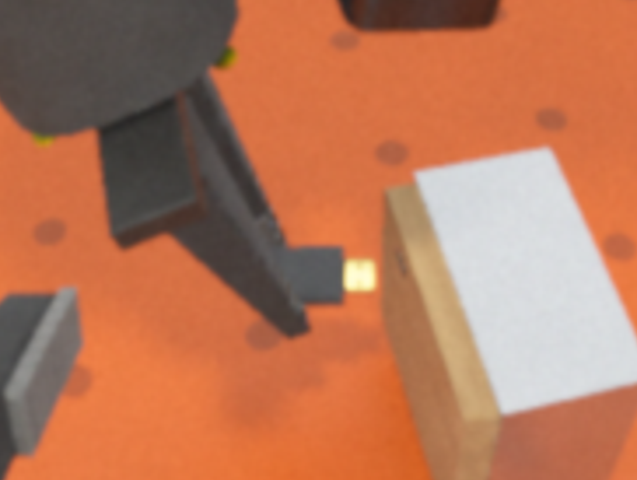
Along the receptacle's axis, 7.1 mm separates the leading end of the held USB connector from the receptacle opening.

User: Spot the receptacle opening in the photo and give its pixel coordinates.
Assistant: (401, 262)

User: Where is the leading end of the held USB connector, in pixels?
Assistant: (373, 275)

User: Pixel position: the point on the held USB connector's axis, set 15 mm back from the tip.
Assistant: (312, 276)

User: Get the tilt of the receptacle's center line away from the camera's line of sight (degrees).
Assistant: 80

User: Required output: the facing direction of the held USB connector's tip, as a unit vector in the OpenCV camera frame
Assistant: [1.00, -0.01, 0.04]

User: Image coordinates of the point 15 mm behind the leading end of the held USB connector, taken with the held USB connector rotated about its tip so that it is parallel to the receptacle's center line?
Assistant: (314, 288)

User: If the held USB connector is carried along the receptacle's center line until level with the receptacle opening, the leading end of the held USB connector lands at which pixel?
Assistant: (400, 270)

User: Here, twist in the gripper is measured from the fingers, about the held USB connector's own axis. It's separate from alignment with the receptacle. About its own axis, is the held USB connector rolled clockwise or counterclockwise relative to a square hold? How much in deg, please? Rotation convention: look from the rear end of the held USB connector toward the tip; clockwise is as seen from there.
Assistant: Hard to tell from this view: probably between 67° clockwise and 18° clockwise. I'd look again from closer, or from another side.

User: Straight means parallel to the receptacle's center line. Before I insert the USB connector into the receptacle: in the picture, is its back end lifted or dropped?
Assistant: Lifted

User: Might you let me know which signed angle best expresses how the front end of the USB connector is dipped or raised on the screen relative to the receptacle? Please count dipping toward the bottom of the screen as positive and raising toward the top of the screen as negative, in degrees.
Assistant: +11°

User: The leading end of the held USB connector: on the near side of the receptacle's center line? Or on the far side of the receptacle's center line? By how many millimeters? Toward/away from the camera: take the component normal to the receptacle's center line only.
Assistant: Hard to tell from this view: somewhere between 7.0 mm to the near side and 14.0 mm to the far side. I'd look again from closer, or from another side.

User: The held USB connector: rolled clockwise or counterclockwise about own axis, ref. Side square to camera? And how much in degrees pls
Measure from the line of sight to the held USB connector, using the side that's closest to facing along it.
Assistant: Unclear from this view: probably between 22° clockwise and 27° counterclockwise. A closer look or another angle would help.

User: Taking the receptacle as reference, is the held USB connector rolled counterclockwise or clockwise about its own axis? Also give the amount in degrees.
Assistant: Hard to tell from this view: somewhere between 65° clockwise and 16° clockwise. I'd look again from closer, or from another side.

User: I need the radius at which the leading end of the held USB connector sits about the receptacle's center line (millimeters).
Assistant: 3.5
